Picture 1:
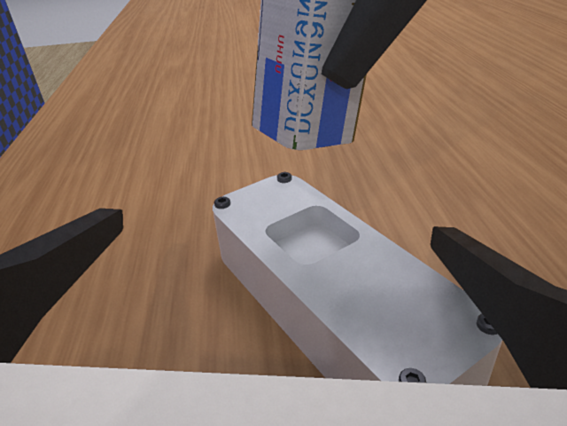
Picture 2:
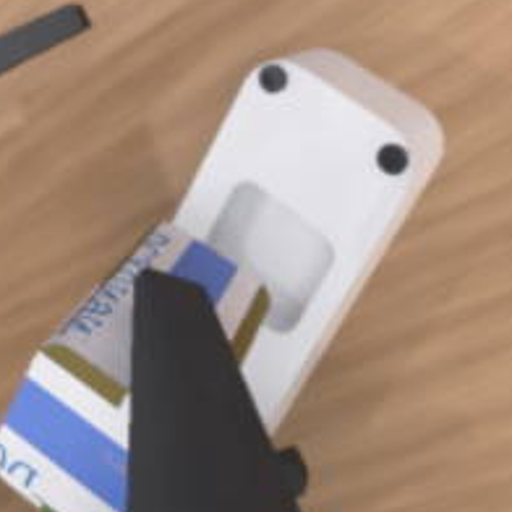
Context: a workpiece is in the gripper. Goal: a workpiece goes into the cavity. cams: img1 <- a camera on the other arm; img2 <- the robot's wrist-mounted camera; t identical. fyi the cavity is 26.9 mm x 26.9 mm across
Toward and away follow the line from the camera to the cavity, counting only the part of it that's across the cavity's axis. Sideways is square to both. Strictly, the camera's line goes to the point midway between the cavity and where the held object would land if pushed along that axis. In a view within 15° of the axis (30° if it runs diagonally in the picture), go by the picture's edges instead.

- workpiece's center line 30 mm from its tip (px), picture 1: (315, 30)
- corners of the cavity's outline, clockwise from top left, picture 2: (241, 171), (342, 247), (286, 343), (191, 264)
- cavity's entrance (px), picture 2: (263, 256)
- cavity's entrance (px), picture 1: (311, 232)
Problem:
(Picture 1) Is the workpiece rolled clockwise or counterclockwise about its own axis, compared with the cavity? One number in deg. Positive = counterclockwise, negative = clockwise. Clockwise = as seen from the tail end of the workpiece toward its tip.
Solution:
0.0
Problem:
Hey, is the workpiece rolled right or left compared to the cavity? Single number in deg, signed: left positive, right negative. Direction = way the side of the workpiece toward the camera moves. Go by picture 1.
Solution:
0.0
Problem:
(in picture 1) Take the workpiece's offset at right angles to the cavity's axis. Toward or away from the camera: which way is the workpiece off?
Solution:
Away from the camera
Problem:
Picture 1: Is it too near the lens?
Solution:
No
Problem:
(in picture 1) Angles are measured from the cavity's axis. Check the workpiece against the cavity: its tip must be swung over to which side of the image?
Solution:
Right
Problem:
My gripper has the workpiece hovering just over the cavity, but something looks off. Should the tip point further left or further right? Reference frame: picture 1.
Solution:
Further right.
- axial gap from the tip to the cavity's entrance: 38 mm
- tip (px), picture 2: (187, 305)
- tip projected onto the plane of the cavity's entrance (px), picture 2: (270, 244)
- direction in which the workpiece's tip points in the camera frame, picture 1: [-0.11, 0.87, 0.48]
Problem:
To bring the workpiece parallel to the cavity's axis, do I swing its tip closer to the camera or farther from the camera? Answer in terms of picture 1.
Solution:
farther
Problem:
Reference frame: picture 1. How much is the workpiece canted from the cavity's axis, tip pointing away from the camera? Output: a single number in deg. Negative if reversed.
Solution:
-7.2
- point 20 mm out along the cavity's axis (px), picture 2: (222, 287)
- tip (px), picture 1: (302, 132)
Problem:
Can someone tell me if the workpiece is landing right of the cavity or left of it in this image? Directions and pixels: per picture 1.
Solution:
It's landing left of it.
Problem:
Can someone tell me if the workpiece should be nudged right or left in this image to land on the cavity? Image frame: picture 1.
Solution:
It should be nudged right.
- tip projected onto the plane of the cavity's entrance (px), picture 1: (306, 227)
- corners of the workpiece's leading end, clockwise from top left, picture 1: (246, 123), (310, 117), (360, 142), (292, 152)
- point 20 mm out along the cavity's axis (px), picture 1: (310, 184)
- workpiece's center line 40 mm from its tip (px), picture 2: (97, 442)
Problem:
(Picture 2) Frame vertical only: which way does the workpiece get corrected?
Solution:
Toward the bottom
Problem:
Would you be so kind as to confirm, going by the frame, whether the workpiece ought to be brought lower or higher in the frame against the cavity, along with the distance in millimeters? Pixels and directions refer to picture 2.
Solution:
Lower, 1 mm
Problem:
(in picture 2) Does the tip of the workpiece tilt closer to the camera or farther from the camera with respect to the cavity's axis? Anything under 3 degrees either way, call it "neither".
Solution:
farther
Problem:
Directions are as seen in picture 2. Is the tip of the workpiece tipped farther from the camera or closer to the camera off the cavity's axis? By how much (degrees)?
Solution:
farther, 4.4 degrees
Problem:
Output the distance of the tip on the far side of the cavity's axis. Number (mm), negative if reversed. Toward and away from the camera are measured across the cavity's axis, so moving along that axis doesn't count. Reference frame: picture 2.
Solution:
-3
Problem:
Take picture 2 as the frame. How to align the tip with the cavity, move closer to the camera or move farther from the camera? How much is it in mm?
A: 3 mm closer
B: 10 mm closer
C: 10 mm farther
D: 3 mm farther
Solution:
D
